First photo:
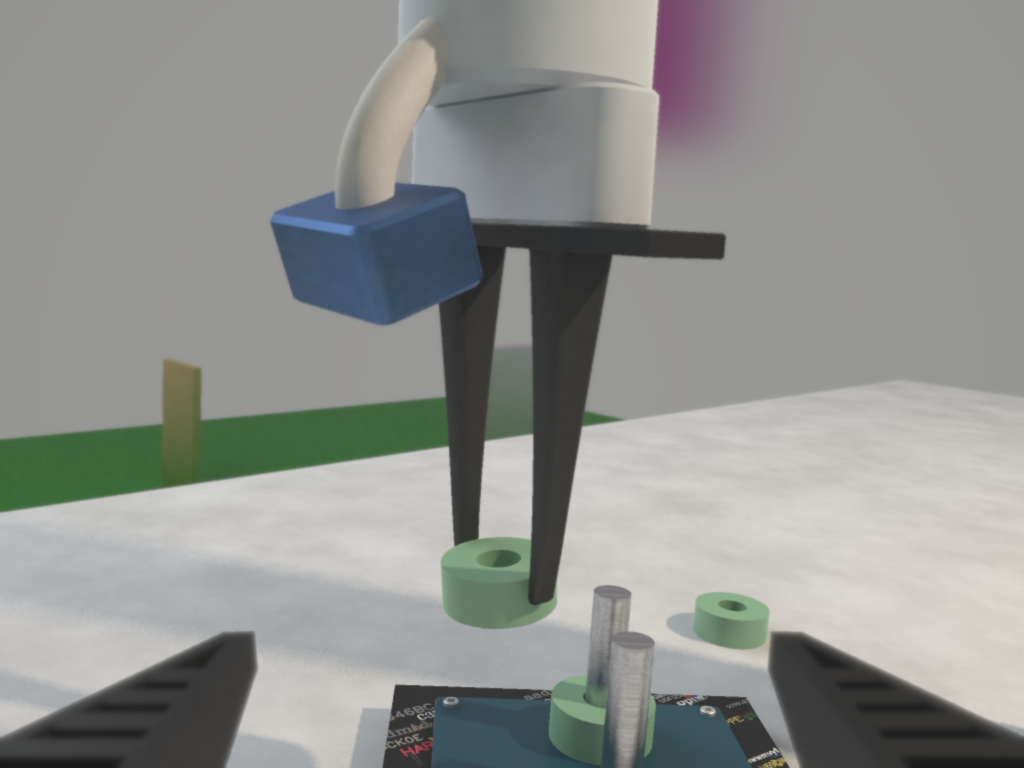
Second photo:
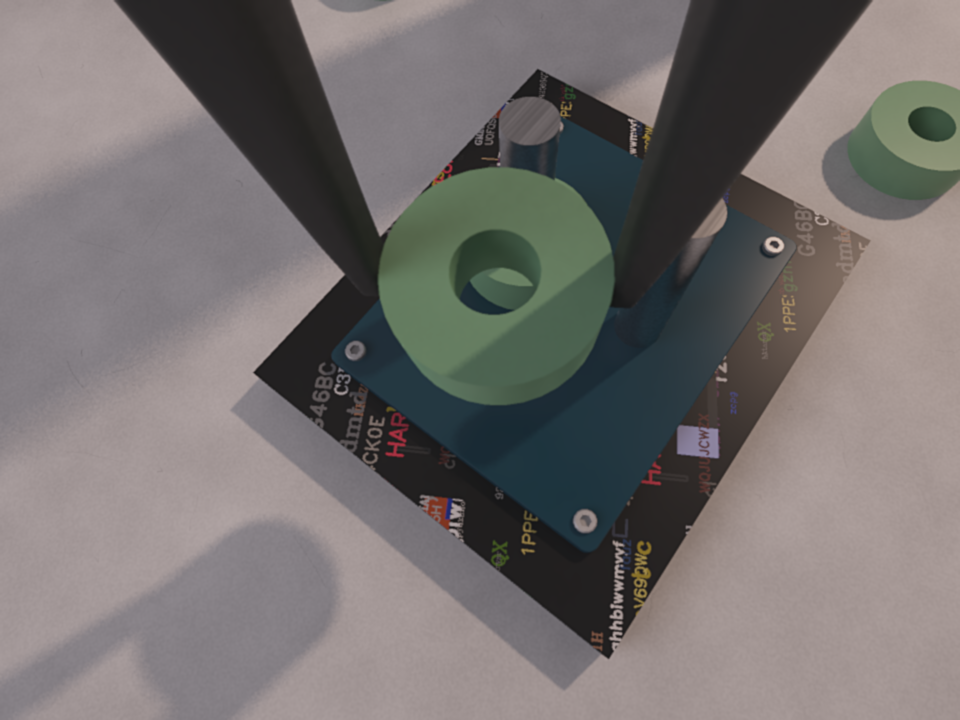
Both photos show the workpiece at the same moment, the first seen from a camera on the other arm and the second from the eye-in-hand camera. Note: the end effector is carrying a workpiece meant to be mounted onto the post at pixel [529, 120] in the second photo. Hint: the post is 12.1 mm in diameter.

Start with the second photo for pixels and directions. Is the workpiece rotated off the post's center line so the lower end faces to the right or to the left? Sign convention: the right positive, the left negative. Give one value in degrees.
1
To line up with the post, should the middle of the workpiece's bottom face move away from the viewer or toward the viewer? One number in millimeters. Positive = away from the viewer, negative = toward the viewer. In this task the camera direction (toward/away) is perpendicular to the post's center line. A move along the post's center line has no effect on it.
41.8
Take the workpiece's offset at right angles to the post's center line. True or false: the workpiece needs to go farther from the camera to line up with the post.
True
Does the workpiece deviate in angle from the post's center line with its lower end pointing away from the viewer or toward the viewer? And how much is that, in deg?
away, 6°
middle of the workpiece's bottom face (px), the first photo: (500, 602)
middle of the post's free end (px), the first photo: (612, 592)
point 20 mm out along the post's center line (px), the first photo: (617, 531)
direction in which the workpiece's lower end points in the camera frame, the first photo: [0.03, 0.98, 0.21]
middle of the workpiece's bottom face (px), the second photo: (498, 305)
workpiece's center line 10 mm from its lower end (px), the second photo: (495, 281)
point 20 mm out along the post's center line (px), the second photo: (532, 29)
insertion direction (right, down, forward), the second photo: [0.05, 0.37, 0.93]
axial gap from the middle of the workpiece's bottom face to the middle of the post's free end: 3.1 mm
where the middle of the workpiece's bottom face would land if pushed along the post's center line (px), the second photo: (499, 313)
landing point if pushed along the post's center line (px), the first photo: (499, 612)
